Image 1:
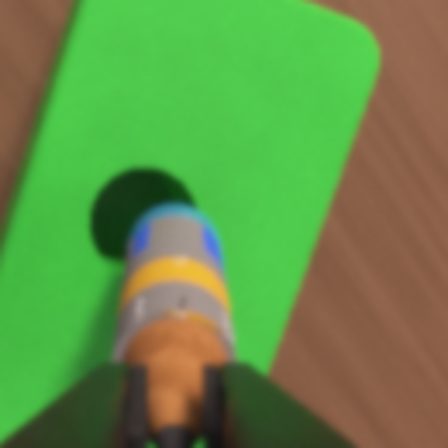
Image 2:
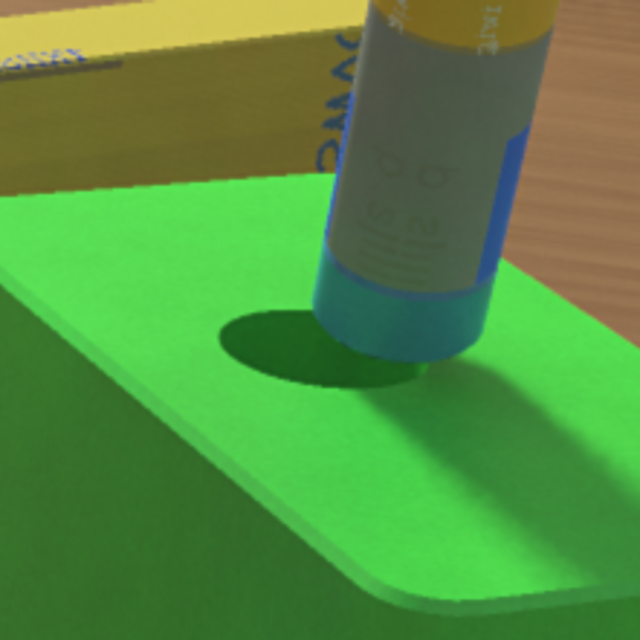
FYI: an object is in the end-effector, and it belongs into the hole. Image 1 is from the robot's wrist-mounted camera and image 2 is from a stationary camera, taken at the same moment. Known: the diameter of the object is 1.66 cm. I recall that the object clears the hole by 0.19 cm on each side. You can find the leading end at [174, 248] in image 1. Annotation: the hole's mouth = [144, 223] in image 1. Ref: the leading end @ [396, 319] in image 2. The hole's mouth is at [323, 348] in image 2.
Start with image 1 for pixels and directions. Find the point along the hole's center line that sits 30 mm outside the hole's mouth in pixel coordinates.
[171, 238]
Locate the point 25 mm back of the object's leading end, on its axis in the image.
[174, 290]
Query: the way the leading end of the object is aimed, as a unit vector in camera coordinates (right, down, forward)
[0.01, -0.39, 0.92]
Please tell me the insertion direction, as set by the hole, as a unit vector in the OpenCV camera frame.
[-0.16, -0.22, 0.96]
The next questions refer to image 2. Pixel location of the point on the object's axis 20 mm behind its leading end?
[434, 141]
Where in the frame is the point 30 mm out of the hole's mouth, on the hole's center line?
[370, 46]
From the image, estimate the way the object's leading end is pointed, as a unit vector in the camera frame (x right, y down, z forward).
[-0.04, 0.73, 0.68]
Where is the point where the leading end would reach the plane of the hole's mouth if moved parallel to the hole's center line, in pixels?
[390, 352]
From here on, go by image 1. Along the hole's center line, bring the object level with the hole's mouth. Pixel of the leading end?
[170, 246]
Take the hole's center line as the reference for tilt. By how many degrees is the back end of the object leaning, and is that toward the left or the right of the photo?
9°, toward the left.
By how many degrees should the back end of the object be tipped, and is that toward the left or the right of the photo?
9°, toward the right.
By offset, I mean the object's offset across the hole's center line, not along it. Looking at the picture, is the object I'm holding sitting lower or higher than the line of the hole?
lower
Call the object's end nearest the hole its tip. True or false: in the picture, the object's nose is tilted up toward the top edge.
True
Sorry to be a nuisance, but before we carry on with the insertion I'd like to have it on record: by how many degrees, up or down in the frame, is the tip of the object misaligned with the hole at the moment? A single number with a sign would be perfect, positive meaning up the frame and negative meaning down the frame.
+10°
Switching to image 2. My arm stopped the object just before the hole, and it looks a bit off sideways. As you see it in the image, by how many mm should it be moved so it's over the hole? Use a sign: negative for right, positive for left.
+6.5 mm
